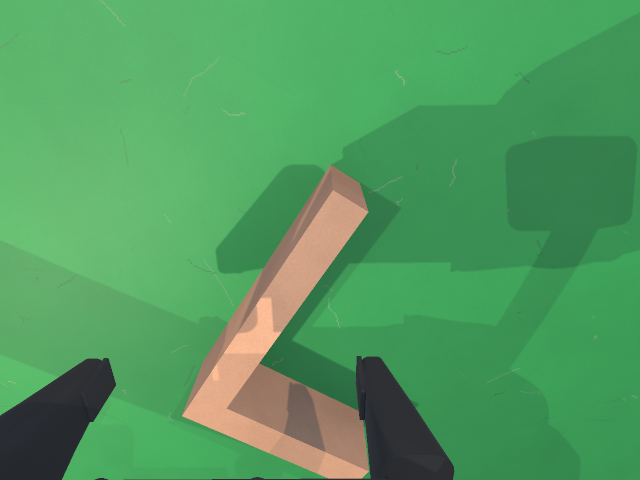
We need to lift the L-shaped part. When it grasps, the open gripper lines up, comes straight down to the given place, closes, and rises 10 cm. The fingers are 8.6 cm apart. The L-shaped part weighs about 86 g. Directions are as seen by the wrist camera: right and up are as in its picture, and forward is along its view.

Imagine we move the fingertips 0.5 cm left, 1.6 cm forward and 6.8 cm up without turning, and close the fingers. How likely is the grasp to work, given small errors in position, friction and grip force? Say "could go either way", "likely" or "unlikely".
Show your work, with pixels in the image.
Open fingertips: [122, 185] and [340, 183]
Their height above the table: 0.8 cm
Way in: a finger hits the L-shaped part at [344, 221].
Answer: unlikely
